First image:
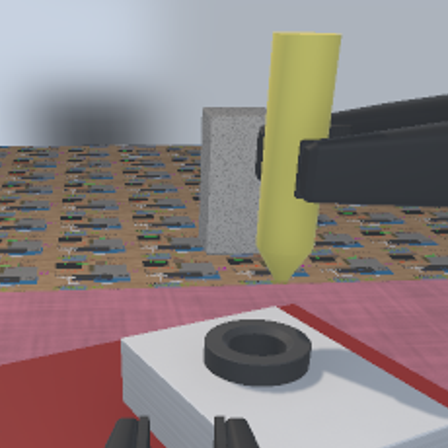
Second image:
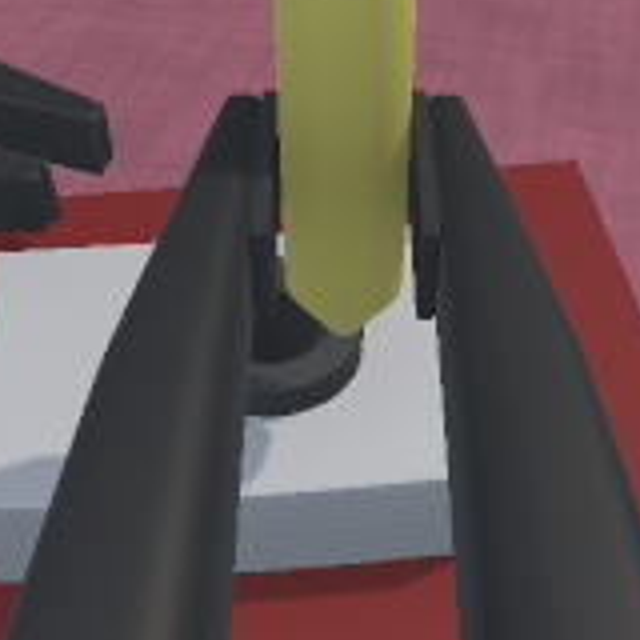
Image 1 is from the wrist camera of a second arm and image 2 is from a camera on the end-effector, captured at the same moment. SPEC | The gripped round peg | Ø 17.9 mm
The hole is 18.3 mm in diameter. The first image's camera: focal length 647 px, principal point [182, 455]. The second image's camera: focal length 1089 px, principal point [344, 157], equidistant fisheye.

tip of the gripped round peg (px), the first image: [281, 279]
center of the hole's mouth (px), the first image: [257, 340]
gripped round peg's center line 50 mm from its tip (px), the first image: [299, 103]
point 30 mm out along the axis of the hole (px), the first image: [266, 242]
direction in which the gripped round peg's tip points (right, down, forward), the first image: [-0.02, 0.82, 0.57]
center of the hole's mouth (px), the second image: [269, 318]
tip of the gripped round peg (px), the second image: [344, 325]
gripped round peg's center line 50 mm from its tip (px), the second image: [344, 59]
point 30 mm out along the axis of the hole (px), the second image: [261, 187]
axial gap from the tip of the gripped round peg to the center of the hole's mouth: 13.1 mm
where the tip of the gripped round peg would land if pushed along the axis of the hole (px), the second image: [344, 379]
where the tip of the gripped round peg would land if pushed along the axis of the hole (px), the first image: [277, 317]

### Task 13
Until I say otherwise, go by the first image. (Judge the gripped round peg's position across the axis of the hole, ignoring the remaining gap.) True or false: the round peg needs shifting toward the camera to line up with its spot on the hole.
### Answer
True

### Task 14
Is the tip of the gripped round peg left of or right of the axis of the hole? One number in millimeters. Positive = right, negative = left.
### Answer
5.4

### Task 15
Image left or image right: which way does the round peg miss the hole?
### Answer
Image right

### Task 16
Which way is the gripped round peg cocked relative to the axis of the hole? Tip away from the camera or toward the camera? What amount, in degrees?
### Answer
0°
